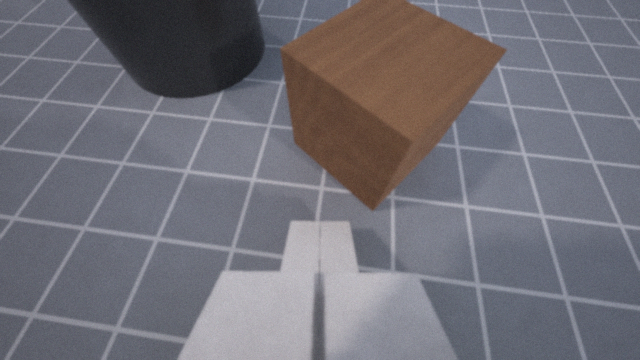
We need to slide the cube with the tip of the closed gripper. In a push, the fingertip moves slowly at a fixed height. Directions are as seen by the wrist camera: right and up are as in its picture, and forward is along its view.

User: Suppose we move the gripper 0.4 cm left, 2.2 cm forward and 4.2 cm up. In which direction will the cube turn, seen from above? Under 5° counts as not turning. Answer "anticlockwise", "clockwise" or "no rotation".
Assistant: clockwise
